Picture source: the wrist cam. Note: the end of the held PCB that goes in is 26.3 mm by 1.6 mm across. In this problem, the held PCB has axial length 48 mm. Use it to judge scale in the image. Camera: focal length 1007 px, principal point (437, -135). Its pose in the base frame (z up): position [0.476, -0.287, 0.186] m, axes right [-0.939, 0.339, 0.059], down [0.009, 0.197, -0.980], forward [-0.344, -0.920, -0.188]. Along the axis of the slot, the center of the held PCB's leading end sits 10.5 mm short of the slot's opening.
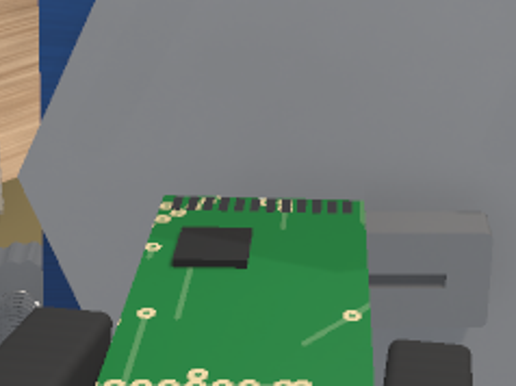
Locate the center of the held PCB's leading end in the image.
(264, 202)
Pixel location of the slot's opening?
(355, 281)
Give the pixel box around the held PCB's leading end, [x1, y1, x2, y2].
[163, 194, 364, 210]
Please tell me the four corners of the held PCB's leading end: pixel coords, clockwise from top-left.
(164, 194), (364, 199), (363, 210), (163, 206)
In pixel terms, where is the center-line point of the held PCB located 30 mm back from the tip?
(244, 341)
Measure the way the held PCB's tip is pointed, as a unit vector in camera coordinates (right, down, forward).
[-0.10, -0.15, 0.98]
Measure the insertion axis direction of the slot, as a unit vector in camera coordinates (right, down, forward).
[-0.09, -0.19, 0.98]
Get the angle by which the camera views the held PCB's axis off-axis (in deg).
27.1 deg
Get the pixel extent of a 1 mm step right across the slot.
6.8
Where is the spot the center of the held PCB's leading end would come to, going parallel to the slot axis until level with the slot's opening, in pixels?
(270, 164)
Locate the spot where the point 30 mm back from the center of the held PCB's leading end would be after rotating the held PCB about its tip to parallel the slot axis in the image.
(242, 353)
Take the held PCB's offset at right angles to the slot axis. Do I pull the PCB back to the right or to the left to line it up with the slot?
right
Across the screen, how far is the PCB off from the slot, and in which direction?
13.2 mm to the left
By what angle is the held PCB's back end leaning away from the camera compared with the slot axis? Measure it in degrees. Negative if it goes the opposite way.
-2.6
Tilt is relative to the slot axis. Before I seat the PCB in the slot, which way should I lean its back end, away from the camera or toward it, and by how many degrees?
Away from the camera, by 2.6 degrees.
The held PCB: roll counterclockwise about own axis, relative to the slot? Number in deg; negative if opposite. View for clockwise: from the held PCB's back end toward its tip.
-1.3
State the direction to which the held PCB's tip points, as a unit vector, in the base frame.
[-0.25, -0.97, -0.05]
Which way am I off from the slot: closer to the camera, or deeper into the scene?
Closer to the camera.
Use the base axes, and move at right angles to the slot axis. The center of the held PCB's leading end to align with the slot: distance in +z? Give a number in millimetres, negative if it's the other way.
-18.4
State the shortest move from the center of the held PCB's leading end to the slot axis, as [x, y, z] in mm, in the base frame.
[-12.5, 3.3, -18.4]
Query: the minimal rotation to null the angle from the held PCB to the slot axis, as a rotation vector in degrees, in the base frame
[-2, 1, 0]
